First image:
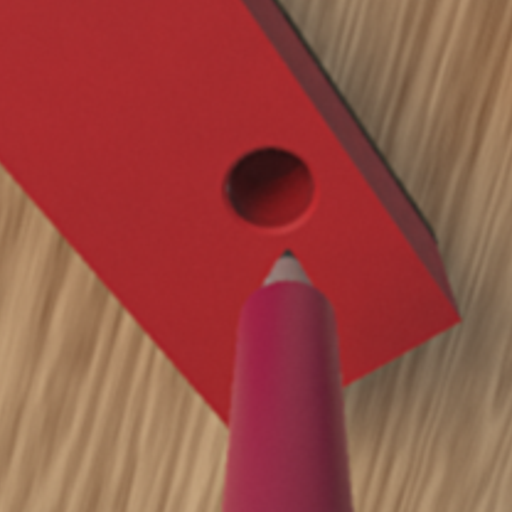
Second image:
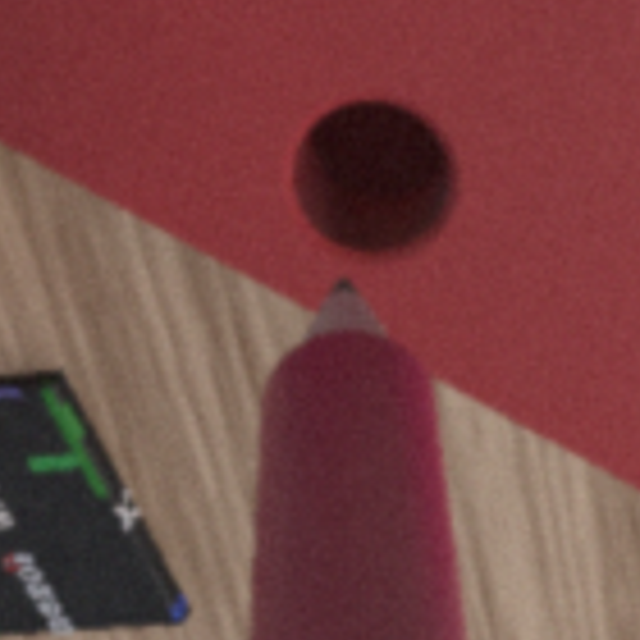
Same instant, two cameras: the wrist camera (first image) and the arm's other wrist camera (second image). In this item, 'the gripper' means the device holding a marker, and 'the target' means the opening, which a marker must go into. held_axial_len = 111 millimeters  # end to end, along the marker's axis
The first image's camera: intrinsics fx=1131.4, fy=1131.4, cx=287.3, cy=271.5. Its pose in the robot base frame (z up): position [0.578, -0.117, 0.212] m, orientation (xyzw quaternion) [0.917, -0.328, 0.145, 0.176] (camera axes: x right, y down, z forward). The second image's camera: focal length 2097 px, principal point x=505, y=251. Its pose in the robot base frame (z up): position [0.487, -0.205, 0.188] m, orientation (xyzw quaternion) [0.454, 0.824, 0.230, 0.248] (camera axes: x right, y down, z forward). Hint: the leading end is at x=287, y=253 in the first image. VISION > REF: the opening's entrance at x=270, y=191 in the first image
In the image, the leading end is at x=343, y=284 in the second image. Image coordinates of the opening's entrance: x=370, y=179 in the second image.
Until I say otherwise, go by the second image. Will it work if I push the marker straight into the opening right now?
No. Swing the marker's rear end 5.1° to the left and 3.2° toward the viewer, pivoting on its leading end. Move the marker 3 mm toward the viewer. Then push it straight in.

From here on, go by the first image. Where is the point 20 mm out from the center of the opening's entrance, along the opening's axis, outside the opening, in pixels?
x=273, y=243

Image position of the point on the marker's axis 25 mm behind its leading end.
x=287, y=323

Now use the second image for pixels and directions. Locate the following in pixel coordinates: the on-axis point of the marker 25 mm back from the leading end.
x=348, y=407

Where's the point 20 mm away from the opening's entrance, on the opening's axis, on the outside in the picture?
x=359, y=236

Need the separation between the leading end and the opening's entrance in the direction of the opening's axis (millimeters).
27

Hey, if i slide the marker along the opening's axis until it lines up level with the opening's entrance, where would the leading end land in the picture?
x=360, y=203

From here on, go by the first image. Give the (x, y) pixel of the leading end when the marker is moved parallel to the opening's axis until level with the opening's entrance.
x=282, y=182

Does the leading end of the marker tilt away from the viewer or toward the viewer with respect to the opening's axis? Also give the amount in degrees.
5.8° away

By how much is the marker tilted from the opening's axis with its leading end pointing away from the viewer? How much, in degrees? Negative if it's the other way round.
+5.8

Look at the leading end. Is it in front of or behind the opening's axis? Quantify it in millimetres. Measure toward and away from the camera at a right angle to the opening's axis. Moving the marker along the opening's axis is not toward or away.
2 mm in front

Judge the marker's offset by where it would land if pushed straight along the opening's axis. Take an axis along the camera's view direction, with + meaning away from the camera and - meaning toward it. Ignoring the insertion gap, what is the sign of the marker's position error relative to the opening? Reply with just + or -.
-
